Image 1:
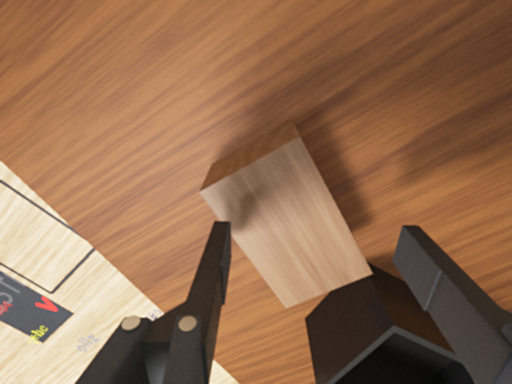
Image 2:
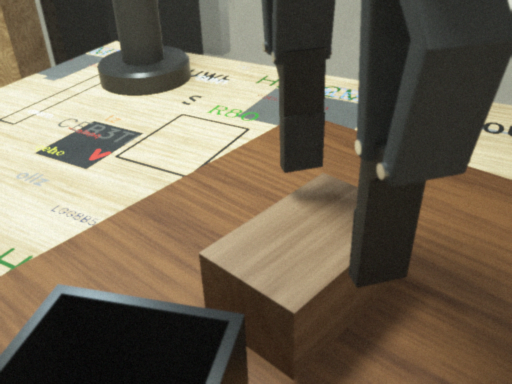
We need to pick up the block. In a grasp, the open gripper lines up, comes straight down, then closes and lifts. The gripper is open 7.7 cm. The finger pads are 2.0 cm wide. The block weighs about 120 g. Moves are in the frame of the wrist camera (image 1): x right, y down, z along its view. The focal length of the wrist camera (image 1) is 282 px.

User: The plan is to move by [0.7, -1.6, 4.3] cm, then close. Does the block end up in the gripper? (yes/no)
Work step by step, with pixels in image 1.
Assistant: Open fingertips: [248, 202] and [372, 205]
Their height above the table: 0.8 cm
Way in: a finger hits the block at [245, 246].
Answer: no
